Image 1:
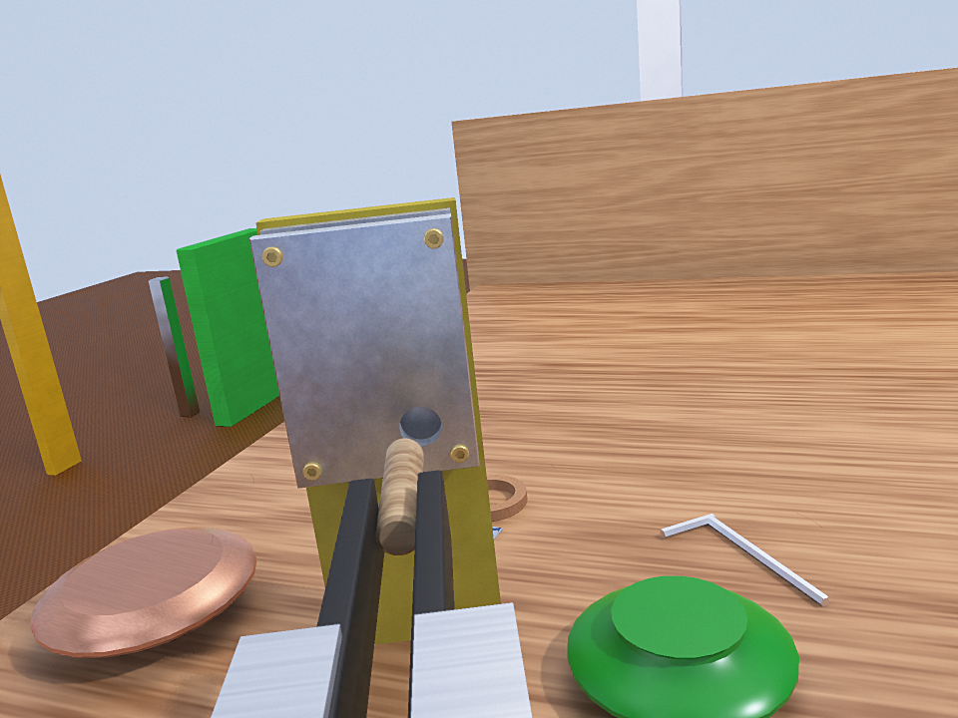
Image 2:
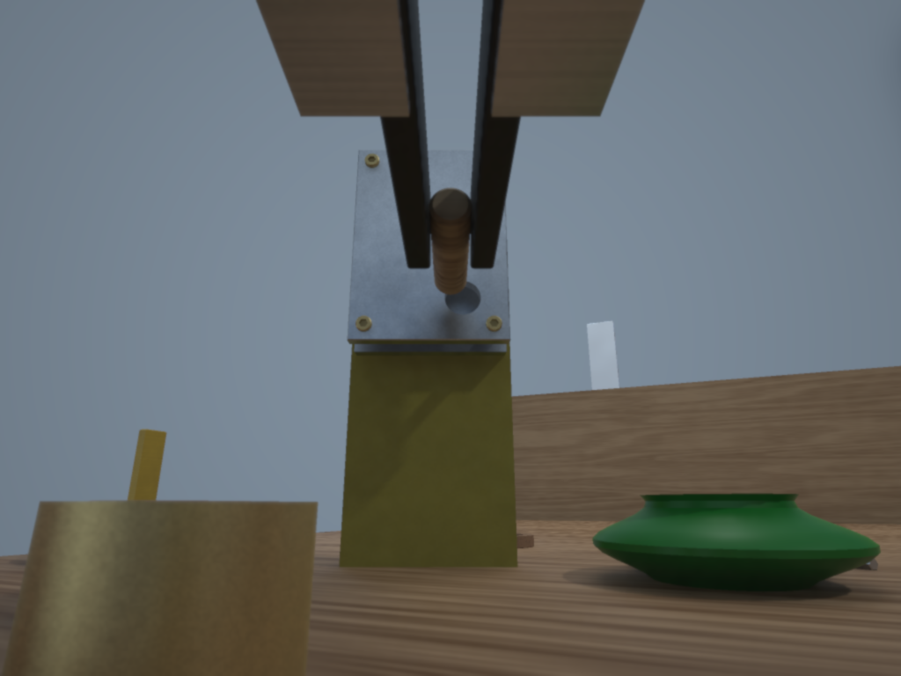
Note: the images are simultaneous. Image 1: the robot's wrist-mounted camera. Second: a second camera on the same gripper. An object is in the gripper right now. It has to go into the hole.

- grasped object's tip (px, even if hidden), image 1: (405, 454)
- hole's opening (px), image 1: (420, 426)
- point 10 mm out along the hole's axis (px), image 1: (420, 440)
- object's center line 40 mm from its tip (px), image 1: (399, 527)
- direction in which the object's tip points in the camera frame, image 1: [-0.06, -0.30, 0.95]
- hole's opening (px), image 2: (462, 297)
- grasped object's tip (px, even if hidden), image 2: (450, 280)
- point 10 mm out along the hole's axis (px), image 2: (463, 286)
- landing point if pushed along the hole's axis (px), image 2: (450, 299)
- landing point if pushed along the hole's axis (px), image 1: (406, 431)

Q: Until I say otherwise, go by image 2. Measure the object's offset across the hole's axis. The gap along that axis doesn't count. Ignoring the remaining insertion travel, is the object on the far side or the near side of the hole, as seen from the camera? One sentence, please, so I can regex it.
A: It is on the near side.
